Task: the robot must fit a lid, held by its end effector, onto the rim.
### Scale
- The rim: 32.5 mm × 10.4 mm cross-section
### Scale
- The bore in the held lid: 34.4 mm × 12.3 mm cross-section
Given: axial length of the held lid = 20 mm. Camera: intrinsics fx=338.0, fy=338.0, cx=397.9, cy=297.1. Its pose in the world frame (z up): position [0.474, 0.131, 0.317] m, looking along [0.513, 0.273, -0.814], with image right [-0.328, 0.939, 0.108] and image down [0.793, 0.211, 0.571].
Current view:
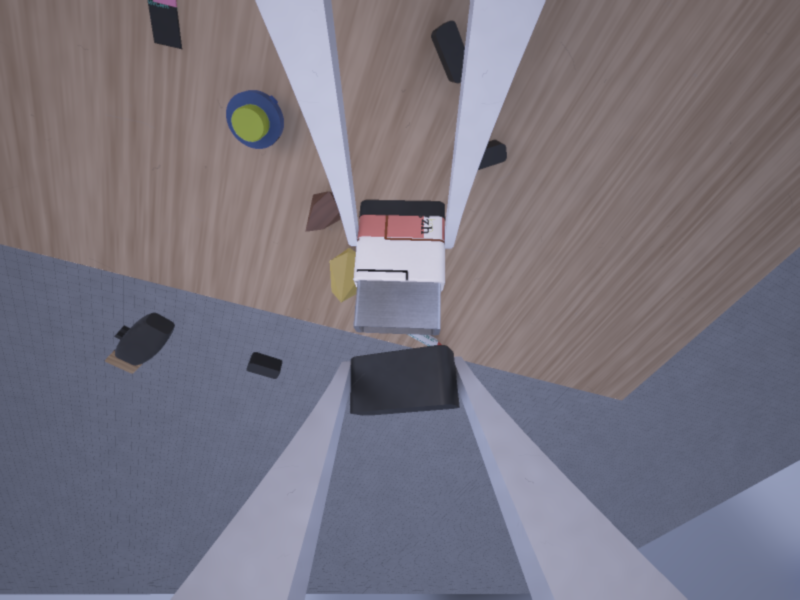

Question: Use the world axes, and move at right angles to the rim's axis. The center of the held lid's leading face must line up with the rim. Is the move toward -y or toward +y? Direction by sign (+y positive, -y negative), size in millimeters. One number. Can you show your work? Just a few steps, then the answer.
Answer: Move to the right ≈ -2.1 mm, along [-0.30, 0.94, 0.14]
Move further from the camera ≈ 0.0 mm, along [0.75, 0.32, -0.58]
y: -2.1 × 0.94 + 0.0 × 0.32 = -2.0 mm
=> -2.0
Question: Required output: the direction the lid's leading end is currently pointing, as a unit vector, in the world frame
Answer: [-0.50, -0.12, -0.86]
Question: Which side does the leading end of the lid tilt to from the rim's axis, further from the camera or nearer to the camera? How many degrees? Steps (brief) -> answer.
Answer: If it were straight, the lid would be seen about 80° from end-on
It's seen about 76° from end-on
Its rear end leans 80 - 76 = 4° nearer to the camera, so its leading end points further from the camera
=> 4° further
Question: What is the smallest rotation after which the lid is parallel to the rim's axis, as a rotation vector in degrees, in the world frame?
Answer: [2, 6, -2]
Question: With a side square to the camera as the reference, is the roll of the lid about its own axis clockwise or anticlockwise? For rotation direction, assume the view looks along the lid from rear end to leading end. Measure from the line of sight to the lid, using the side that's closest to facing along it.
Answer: Anticlockwise
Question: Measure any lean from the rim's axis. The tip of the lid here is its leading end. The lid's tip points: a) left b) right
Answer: a
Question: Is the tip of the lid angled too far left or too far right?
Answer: Too far left
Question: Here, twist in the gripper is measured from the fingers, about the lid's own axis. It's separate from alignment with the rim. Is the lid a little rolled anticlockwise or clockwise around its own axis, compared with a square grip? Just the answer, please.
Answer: Anticlockwise
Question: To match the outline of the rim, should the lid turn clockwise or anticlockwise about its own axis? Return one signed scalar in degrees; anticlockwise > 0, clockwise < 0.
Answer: -19
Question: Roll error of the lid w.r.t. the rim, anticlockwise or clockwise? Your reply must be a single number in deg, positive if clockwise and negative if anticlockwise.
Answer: -19
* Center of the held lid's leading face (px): [401, 355]
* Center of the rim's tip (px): [397, 330]
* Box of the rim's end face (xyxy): [352, 325, 441, 335]
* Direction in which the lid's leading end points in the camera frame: [-0.04, -0.91, 0.41]
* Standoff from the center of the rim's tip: 9.4 mm
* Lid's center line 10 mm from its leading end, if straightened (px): [400, 383]
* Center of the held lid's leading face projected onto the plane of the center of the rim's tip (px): [402, 331]
